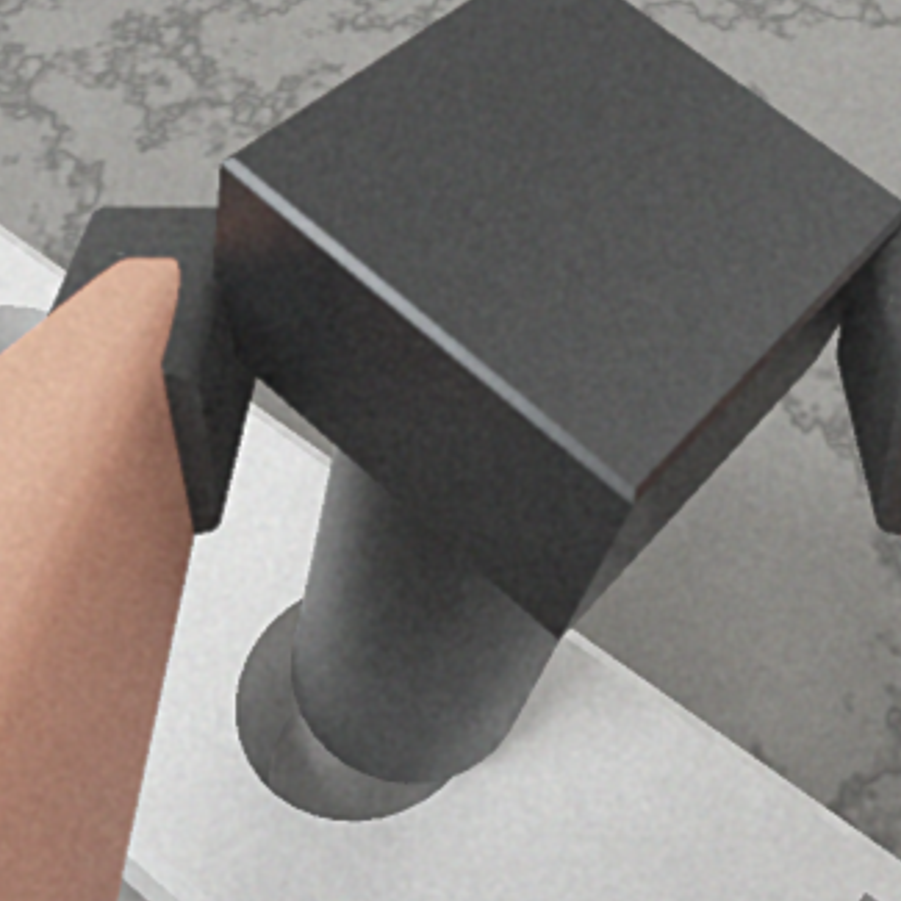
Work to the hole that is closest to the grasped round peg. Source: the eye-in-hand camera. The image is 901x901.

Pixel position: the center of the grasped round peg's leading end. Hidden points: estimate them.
[407, 674]
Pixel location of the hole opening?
[362, 694]
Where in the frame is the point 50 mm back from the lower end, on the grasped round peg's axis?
[501, 418]
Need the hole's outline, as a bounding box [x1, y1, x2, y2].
[236, 579, 488, 821]
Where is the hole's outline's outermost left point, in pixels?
[236, 727]
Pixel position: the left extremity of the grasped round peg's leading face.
[310, 691]
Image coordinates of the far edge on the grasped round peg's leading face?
[387, 586]
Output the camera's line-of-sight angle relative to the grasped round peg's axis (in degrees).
24°
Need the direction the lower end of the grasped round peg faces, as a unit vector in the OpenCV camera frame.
[-0.22, 0.58, 0.78]
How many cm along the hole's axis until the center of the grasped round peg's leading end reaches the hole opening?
0.34 cm
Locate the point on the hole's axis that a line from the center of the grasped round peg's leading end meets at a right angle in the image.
[358, 681]
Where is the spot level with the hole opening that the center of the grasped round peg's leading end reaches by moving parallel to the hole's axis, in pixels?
[409, 686]
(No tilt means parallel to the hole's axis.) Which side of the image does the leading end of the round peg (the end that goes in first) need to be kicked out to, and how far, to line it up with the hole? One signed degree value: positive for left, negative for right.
-12°
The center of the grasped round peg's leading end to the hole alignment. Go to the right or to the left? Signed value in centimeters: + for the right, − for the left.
-0.50
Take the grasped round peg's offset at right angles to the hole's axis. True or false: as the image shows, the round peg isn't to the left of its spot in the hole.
True
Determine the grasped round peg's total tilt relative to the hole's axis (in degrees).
13°
